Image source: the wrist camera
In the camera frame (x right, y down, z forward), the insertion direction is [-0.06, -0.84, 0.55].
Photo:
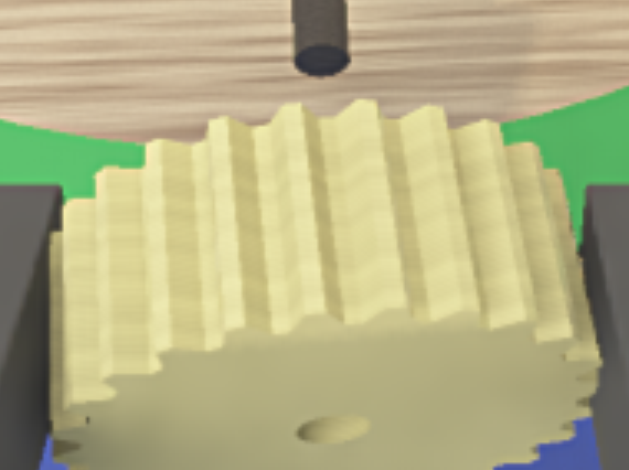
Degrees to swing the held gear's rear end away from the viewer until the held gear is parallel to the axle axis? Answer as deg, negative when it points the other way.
0

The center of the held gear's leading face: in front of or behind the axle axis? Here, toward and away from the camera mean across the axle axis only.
behind

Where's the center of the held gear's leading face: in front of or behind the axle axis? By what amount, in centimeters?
0.55 cm behind

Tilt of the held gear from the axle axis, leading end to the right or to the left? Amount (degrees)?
4 degrees left

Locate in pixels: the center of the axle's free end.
x=321, y=61

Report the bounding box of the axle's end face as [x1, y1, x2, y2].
[293, 44, 350, 77]

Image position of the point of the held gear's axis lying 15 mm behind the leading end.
x=327, y=377

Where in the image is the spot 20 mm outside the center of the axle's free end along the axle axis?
x=329, y=224

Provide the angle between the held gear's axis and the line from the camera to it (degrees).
62

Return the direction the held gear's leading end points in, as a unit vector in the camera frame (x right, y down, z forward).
[-0.13, -0.83, 0.54]

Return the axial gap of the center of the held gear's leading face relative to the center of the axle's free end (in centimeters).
1.91

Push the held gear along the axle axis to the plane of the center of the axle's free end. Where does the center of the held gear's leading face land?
x=305, y=90
